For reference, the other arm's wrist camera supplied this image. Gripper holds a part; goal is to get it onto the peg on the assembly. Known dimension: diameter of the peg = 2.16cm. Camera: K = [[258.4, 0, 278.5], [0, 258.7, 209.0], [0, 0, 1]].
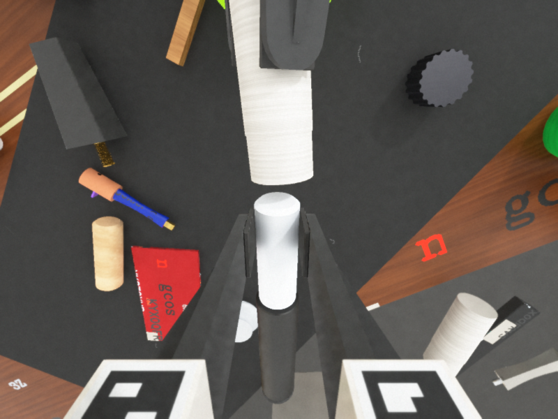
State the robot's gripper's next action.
Tilt the part's rear end 5 deg right and 10 deg towards the camera, pivoting on its leading end. Shift the part 2.3 mm left and 5.2 mm towards the camera. Then guide it straight on.

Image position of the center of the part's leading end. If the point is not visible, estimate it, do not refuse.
[282, 177]

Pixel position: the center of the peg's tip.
[277, 200]

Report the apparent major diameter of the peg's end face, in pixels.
37

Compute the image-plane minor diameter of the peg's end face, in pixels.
18

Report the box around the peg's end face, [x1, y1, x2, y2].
[258, 192, 295, 209]

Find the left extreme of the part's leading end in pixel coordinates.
[251, 179]

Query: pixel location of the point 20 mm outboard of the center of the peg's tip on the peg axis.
[276, 159]

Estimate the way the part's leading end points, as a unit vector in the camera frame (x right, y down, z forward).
[0.08, 0.94, 0.34]

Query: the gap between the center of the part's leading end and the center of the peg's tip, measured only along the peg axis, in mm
9.6

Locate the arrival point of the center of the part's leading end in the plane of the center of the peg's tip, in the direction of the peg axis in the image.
[282, 195]

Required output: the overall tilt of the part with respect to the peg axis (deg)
11
